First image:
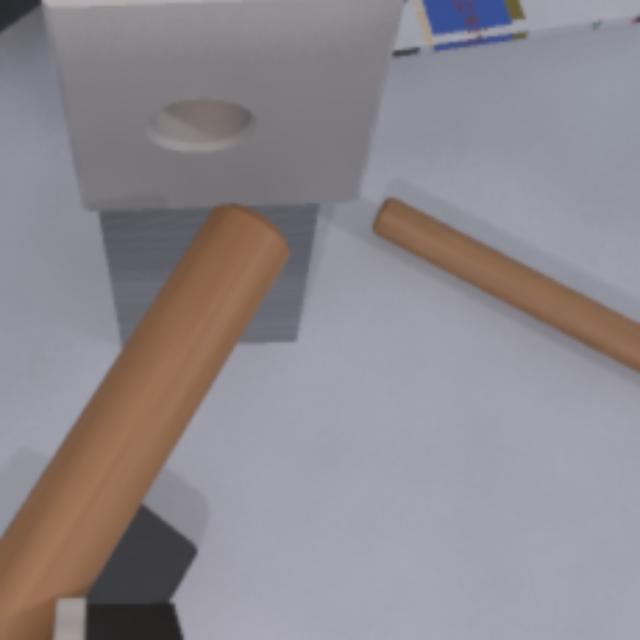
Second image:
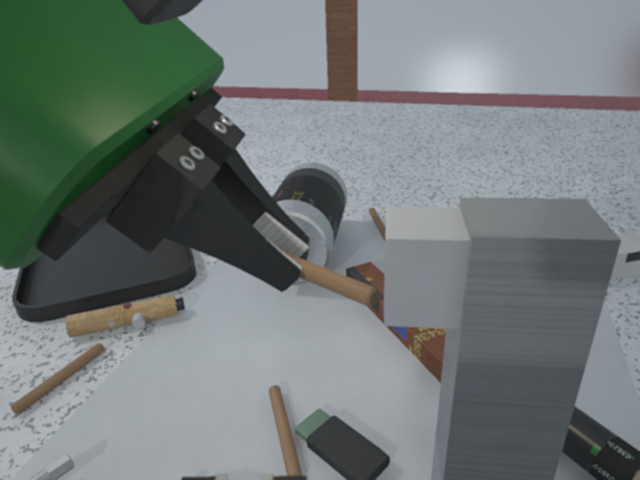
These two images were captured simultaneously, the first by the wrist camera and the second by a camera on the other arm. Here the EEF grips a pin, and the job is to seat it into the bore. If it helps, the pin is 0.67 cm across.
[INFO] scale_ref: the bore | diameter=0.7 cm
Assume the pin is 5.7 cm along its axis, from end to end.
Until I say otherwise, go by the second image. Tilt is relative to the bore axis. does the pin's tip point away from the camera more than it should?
no
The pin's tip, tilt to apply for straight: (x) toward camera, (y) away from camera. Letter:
y
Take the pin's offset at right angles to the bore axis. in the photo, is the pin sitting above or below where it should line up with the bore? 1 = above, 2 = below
2
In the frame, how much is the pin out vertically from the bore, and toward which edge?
10.6 mm, toward the bottom edge
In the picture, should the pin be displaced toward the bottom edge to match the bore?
No
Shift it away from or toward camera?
Toward
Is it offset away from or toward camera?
Away
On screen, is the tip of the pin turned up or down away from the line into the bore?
down
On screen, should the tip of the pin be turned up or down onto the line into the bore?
up
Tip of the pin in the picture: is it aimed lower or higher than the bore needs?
lower
